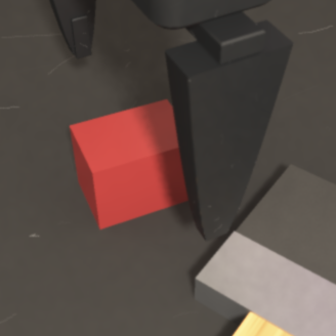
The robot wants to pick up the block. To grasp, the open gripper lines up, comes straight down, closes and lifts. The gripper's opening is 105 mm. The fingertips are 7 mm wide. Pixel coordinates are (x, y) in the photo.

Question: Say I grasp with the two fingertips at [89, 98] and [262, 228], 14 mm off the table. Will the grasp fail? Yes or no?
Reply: No
